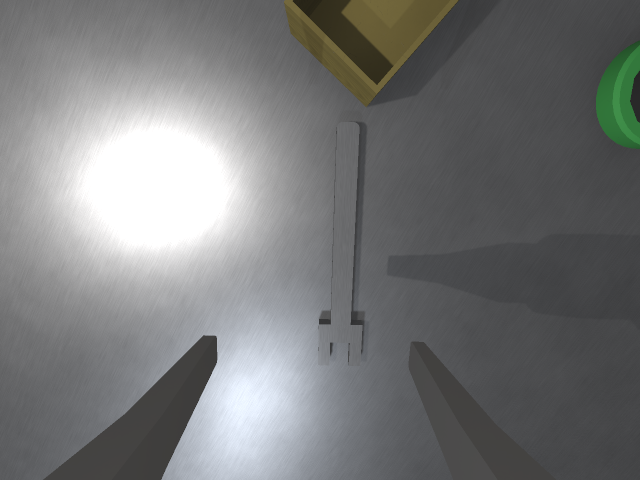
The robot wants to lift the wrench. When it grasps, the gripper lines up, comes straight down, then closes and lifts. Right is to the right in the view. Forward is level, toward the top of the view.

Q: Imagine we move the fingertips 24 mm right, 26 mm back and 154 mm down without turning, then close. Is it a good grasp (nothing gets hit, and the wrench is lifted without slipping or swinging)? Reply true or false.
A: true

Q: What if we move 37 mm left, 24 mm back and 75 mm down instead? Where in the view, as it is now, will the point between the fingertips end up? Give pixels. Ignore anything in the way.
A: (264, 325)

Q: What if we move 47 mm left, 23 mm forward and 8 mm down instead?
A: (218, 299)
